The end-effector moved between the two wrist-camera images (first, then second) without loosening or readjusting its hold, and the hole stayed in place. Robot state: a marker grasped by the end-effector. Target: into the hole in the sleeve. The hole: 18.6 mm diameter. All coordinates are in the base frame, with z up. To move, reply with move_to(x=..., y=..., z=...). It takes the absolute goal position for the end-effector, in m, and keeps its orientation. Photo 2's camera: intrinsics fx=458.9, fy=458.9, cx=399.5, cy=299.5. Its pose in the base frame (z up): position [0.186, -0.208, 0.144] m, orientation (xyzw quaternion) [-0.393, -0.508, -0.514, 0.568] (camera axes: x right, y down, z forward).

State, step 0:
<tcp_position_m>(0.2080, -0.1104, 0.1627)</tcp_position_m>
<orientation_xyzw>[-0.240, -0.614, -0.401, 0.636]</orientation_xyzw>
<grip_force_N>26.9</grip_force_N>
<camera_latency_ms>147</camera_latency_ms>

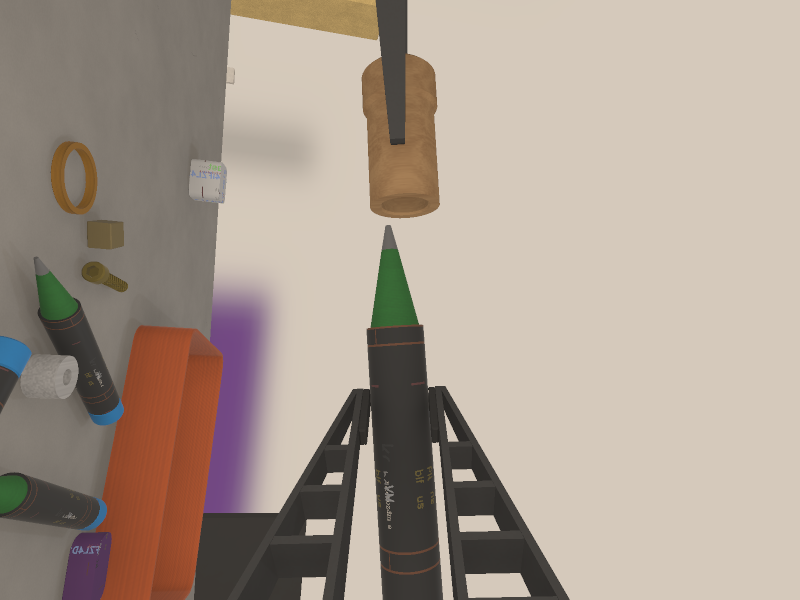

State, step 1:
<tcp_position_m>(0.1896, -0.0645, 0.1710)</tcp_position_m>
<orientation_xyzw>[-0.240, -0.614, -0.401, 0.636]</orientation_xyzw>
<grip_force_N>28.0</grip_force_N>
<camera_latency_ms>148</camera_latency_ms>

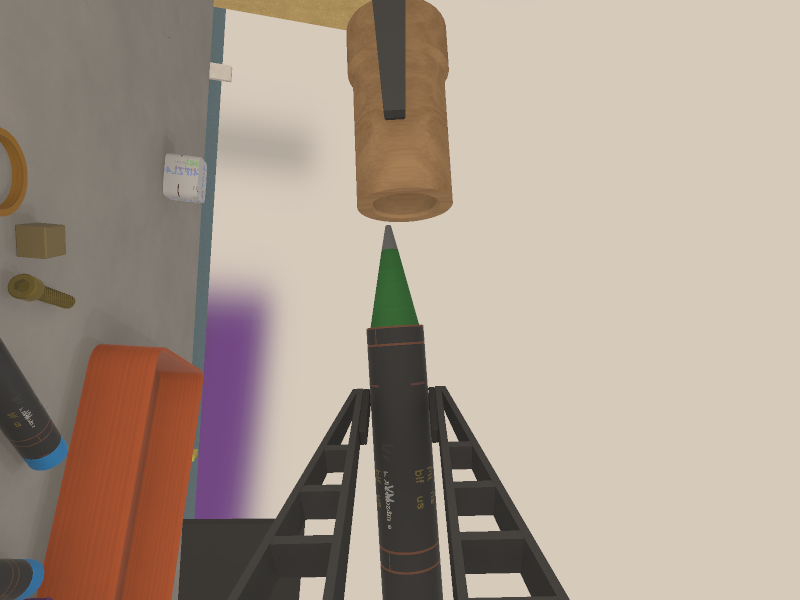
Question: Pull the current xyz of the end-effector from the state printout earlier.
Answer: (0.1896, -0.0645, 0.1710)
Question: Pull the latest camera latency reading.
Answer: 148 ms
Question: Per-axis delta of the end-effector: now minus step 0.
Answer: (-0.0184, 0.0459, 0.0083)
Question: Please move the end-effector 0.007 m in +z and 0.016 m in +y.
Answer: move_to(x=0.1896, y=-0.0485, z=0.1780)
